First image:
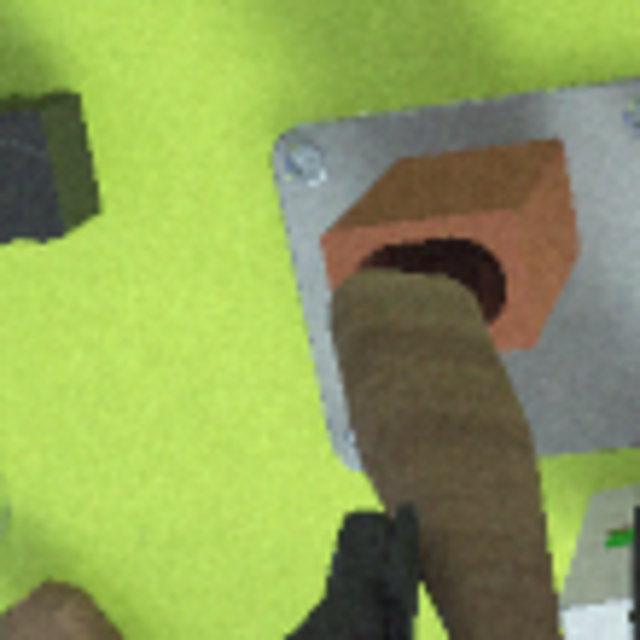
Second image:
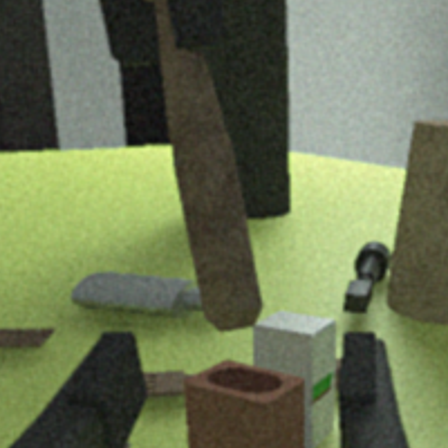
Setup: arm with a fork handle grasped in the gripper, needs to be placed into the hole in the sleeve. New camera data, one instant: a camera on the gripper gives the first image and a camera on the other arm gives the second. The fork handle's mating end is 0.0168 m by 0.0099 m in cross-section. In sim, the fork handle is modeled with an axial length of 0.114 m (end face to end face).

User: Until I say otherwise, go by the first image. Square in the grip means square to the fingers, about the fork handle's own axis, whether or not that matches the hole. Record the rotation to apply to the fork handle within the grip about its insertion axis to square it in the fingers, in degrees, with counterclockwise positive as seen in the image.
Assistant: +9°

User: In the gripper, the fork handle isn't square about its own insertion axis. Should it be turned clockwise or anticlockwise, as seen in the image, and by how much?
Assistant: anticlockwise, 9°

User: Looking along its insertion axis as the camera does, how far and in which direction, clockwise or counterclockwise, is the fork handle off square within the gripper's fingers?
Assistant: It's 9° clockwise off square in the fingers.

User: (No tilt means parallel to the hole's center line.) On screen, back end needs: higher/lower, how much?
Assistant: Higher, 5°

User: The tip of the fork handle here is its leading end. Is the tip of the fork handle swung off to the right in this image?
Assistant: No.

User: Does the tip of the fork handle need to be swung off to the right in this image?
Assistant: Yes.

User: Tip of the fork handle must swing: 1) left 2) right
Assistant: 2

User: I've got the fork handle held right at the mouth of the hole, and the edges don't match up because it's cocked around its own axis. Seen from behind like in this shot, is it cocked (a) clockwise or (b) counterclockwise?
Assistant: a

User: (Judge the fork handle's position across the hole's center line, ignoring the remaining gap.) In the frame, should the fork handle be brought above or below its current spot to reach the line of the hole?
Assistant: Below
